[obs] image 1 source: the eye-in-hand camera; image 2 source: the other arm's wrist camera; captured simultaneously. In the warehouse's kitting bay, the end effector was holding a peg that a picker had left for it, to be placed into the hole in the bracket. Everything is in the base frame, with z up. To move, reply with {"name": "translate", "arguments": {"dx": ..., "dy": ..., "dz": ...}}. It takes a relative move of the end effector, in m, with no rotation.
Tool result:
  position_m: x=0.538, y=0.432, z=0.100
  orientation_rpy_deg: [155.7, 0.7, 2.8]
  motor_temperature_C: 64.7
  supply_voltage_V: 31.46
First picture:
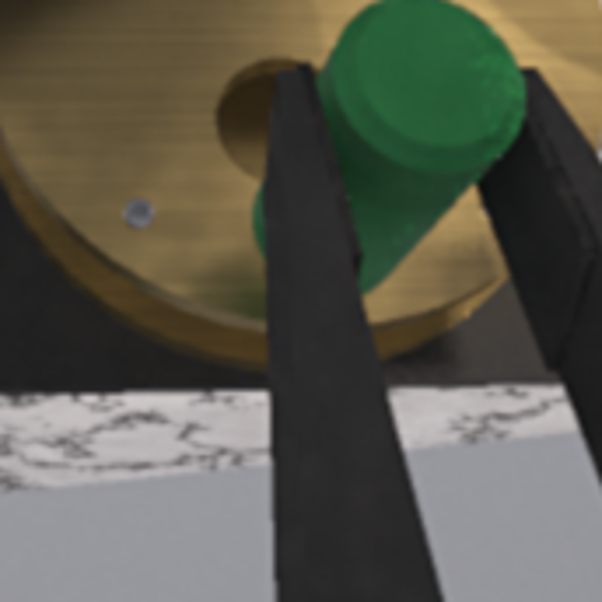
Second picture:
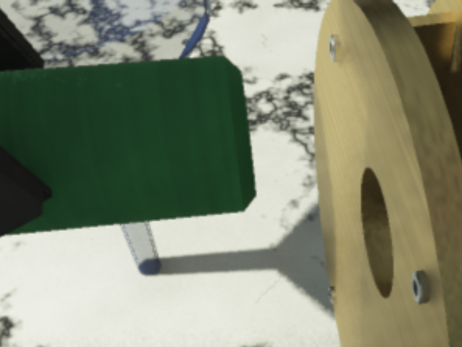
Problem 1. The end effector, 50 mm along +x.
{"name": "translate", "arguments": {"dx": 0.050, "dy": 0.000, "dz": 0.000}}
